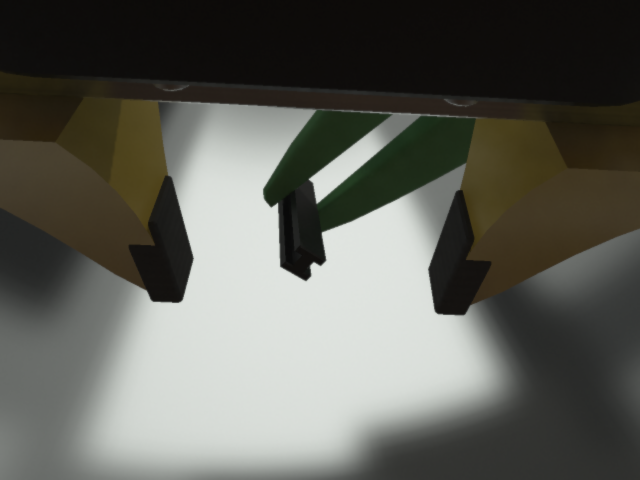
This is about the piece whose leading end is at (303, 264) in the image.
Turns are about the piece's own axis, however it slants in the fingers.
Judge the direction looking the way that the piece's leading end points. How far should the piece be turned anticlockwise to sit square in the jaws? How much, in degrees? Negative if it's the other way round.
17

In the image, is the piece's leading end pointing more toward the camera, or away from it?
toward

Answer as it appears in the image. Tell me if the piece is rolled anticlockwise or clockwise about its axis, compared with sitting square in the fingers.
anticlockwise

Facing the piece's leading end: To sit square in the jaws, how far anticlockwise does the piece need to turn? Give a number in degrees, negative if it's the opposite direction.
-17
